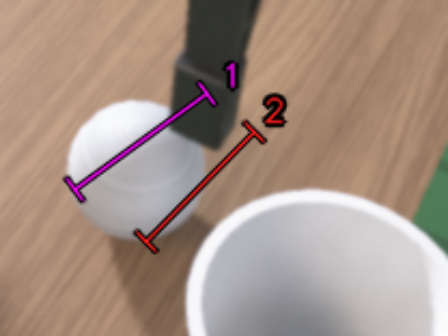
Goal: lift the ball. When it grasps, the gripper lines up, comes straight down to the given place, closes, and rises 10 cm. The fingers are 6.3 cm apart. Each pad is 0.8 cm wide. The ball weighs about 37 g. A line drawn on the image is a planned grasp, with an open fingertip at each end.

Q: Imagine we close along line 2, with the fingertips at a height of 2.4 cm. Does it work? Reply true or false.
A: false
